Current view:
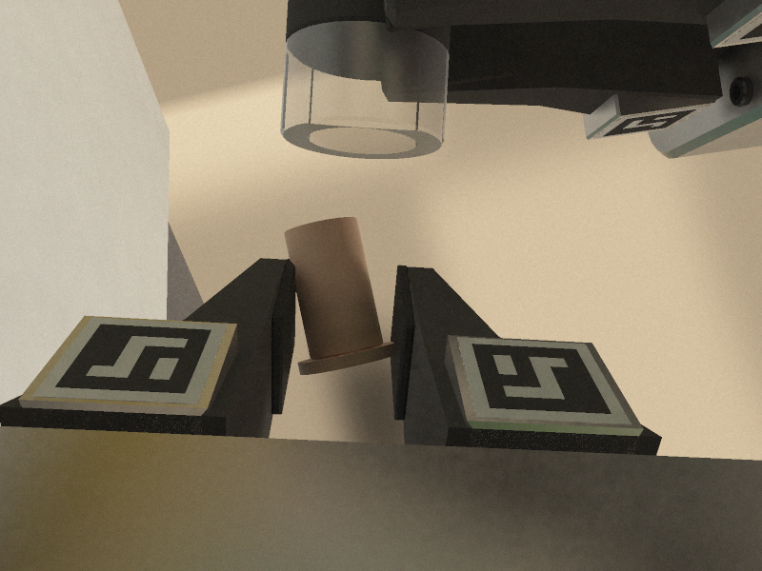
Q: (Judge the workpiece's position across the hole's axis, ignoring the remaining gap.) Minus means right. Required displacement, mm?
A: -5.8 mm

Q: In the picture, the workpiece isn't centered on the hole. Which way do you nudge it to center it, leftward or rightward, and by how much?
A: Rightward, 5.8 mm

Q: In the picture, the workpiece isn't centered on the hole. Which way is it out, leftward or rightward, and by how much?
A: Leftward, 5.8 mm

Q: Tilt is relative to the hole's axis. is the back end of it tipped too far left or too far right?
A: right

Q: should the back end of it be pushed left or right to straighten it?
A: left

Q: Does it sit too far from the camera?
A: Yes.

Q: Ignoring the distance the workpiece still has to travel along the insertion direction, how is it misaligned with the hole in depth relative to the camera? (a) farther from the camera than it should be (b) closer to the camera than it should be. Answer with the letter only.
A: a

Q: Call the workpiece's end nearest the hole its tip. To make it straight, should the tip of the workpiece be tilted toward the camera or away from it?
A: The tip should be tilted 2° toward the camera.
